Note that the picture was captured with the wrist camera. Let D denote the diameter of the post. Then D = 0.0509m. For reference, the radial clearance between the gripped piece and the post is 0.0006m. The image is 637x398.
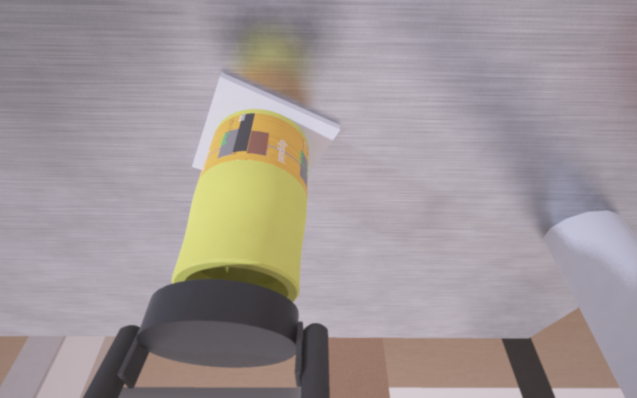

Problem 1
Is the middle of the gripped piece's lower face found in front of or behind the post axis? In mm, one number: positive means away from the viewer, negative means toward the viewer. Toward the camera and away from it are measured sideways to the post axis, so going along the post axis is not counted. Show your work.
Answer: Leading end at [227, 311], post at [237, 291]
Gap along the axis ≈ 8.3 mm
Pushed straight on, it lands at [231, 291]
Its miss has a component of 0.2 px toward the viewer
Scale that way ≈ 1.03 px/mm
Offset = 0.2 / 1.03 = 0.2 mm
Answer: -0.2
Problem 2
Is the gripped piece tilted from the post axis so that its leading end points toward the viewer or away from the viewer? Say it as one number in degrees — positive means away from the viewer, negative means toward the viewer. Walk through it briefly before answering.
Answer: Leading end at [227, 311]
10 mm back along its center line: [222, 338]
If it were straight, that would be at [222, 338]
The difference has a component of 0.0 px toward the viewer
At about 0.84 px/mm, that's 0.0 / 0.84 = 0.0 mm
Its rear end leans asin(0.0 / 10) = 0° that way
Answer: 0
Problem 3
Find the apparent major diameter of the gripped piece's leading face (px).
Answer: 149 px
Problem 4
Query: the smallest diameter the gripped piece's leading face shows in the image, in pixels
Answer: 55 px
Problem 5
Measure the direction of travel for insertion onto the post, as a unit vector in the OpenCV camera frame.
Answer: [0.00, -0.76, 0.65]
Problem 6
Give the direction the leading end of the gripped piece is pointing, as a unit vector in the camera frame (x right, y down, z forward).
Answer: [0.00, -0.76, 0.65]
